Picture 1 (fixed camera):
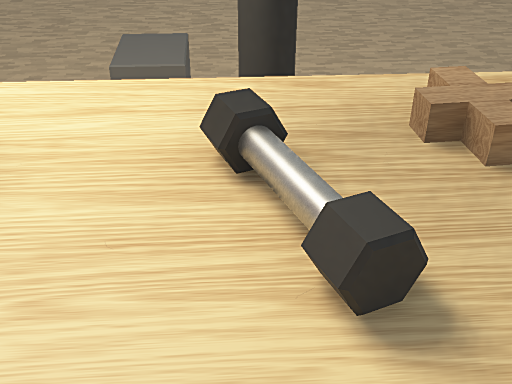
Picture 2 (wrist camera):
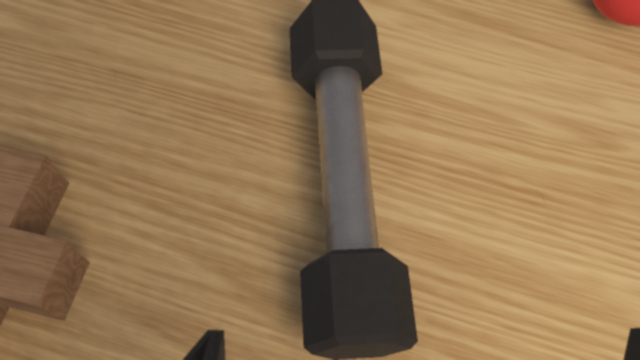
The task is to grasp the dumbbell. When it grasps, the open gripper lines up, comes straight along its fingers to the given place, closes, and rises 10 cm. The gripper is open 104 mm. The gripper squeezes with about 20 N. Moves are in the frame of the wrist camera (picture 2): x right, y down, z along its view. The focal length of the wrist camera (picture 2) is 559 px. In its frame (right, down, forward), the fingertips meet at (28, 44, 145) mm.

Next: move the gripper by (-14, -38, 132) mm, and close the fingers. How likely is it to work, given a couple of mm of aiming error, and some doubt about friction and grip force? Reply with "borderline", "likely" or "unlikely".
likely
